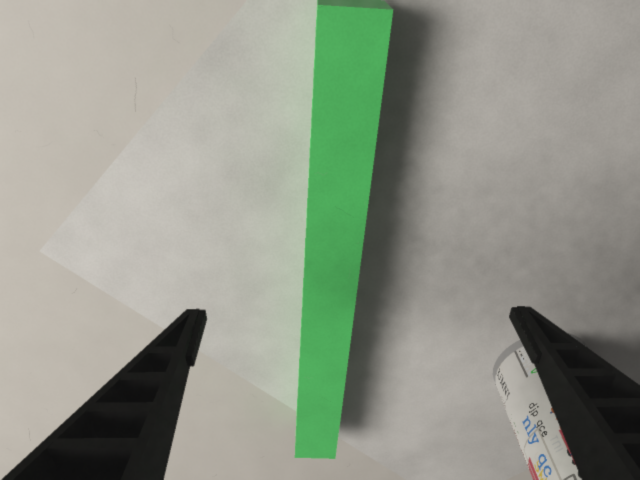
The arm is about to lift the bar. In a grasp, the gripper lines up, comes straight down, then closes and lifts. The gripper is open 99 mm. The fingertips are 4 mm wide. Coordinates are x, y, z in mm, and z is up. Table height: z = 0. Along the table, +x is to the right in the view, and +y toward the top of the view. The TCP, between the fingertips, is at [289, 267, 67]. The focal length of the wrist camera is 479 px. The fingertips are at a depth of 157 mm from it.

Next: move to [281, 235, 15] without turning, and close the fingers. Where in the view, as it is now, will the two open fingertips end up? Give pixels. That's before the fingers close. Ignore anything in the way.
[218, 289] and [437, 287]

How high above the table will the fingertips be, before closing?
15 mm

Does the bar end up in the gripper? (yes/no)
yes

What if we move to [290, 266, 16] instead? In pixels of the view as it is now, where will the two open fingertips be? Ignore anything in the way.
[231, 232] and [468, 231]

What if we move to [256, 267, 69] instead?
[103, 318] and [409, 315]

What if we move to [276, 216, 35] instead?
[205, 351] and [430, 349]

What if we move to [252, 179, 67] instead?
[145, 469] and [378, 467]
